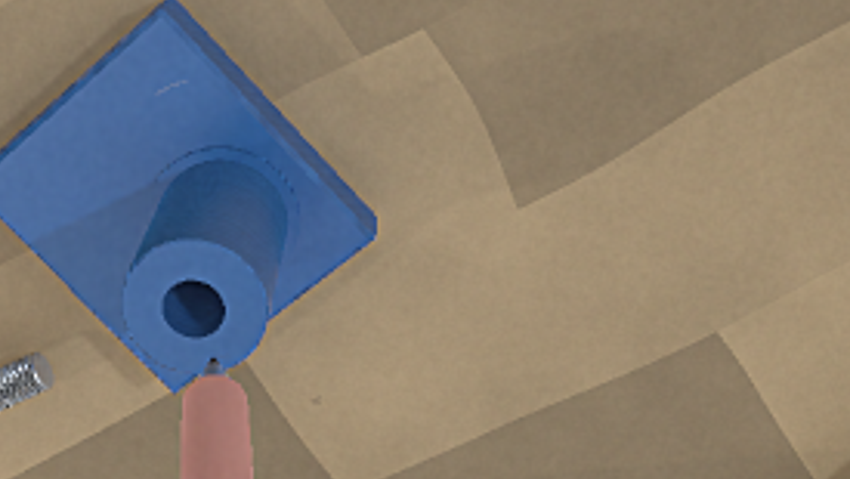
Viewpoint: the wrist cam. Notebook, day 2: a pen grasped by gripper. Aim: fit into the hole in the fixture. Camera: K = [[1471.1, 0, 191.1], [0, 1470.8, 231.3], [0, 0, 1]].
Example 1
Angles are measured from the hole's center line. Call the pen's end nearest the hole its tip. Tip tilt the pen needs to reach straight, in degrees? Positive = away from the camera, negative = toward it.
-5°
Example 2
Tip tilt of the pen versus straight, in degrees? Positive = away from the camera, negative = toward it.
+5°
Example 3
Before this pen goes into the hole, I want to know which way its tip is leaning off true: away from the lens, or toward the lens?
Away from the lens
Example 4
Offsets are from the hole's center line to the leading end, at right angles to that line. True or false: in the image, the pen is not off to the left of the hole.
True
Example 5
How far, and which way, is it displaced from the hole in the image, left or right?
5.1 mm right
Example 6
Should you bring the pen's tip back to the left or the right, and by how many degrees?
The right, 7°
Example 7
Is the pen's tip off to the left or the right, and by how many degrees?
The left, 7°
